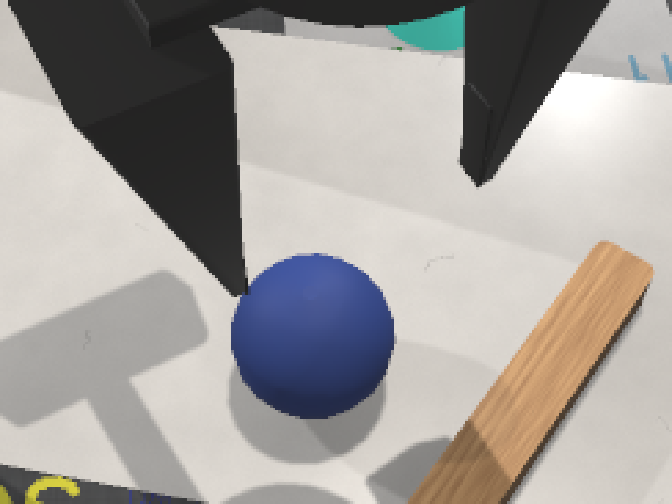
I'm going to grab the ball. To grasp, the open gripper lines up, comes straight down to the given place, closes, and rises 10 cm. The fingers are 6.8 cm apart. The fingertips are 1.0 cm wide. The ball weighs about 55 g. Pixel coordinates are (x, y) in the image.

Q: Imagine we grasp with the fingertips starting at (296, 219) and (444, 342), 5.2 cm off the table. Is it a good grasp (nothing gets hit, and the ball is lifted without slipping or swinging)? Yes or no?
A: No
